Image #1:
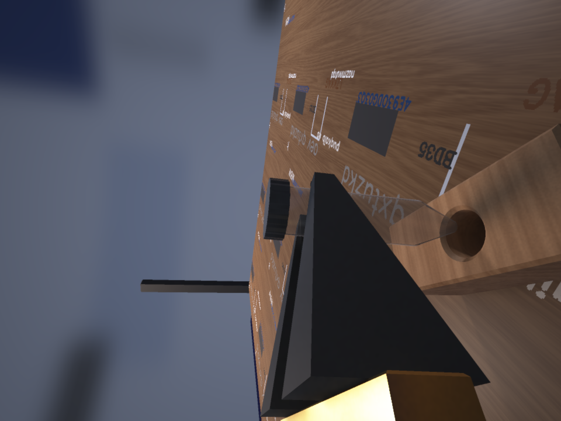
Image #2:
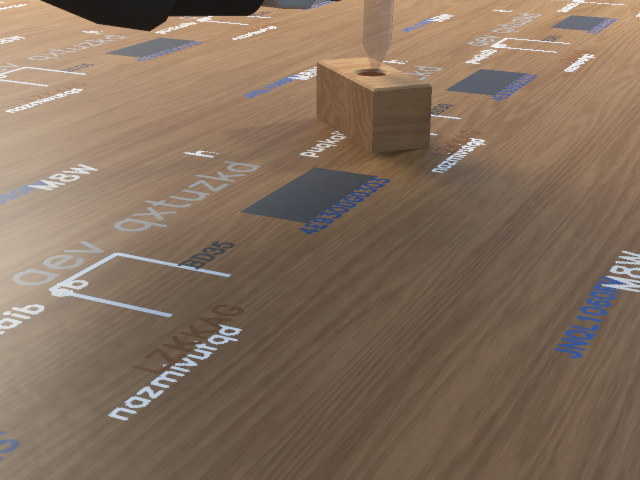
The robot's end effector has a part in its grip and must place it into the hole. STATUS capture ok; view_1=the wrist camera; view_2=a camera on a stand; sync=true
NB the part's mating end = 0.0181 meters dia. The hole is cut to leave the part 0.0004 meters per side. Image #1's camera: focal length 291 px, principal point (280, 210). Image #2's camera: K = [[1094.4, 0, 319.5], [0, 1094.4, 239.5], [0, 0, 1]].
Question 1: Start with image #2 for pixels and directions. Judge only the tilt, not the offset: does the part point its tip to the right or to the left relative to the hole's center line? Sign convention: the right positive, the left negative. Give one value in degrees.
-2
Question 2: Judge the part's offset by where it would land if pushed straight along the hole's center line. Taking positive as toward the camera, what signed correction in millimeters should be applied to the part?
+1.9 mm
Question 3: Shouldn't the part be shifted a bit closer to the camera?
Yes
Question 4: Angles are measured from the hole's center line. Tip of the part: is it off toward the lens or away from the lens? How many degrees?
Toward the lens, 5°
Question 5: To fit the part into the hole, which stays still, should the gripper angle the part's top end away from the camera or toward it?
Angle the top end 5 degrees toward the camera.
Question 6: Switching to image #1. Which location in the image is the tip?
(453, 226)
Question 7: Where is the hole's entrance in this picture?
(460, 233)
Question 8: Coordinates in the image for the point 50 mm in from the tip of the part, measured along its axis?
(331, 214)
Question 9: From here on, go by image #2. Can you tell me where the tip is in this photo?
(375, 69)
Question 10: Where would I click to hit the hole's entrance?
(371, 72)
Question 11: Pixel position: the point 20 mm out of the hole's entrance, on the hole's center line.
(372, 39)
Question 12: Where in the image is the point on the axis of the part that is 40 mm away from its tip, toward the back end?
(379, 1)
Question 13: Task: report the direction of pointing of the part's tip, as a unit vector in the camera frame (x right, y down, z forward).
[-0.04, 0.96, 0.26]
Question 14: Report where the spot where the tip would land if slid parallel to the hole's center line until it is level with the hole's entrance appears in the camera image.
(375, 71)
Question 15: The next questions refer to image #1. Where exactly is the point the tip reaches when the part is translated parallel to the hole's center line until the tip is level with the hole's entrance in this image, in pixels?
(457, 227)
